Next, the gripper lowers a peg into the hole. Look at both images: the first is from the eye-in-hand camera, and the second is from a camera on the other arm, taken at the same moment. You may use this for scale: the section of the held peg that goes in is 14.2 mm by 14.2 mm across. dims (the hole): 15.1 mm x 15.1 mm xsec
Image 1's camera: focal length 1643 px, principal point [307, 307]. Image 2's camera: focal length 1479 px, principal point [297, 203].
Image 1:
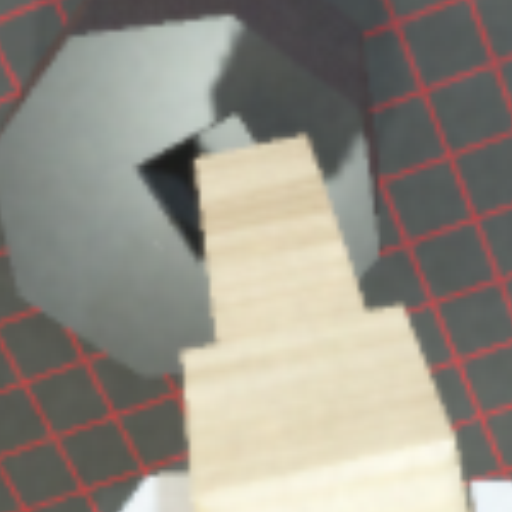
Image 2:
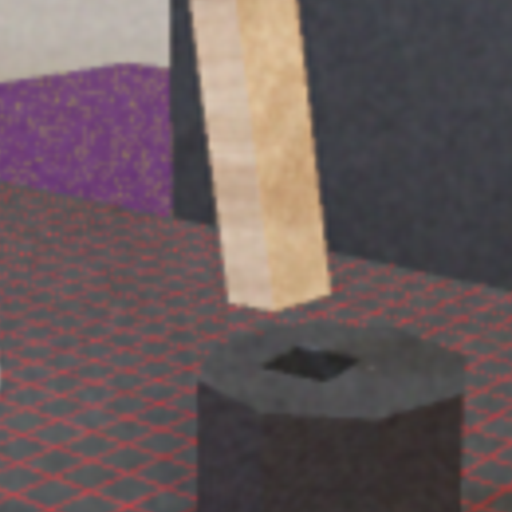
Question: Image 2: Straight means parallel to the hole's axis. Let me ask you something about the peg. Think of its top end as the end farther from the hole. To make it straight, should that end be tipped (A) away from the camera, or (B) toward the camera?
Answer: B
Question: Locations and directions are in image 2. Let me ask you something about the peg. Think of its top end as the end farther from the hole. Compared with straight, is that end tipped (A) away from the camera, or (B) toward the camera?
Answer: A
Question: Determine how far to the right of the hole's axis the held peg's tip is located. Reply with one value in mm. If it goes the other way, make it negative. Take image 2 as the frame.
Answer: -6.2
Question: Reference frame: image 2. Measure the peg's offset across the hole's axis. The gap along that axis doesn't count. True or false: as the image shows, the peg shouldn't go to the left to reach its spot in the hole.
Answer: True
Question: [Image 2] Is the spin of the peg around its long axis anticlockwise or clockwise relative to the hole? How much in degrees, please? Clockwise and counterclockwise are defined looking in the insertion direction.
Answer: clockwise, 20 degrees
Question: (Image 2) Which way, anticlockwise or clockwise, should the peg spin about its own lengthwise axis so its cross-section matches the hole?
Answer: anticlockwise
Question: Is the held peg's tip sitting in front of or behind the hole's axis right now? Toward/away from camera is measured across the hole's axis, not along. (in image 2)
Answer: behind
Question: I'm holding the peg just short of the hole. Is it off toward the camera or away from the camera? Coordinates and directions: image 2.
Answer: It's off away from the camera.
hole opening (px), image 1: [217, 188]
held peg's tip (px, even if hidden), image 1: [261, 198]
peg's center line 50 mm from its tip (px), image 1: [299, 364]
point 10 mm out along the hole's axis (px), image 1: [211, 218]
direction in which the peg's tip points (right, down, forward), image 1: [-0.10, -0.39, 0.92]
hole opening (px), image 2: [311, 362]
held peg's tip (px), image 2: [279, 300]
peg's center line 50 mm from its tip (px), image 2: [248, 46]
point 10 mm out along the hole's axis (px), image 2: [311, 313]
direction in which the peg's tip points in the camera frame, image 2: [0.12, 0.98, 0.17]
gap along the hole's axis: 11.3 mm
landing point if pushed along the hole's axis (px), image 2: [279, 354]
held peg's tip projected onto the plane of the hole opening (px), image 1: [266, 164]
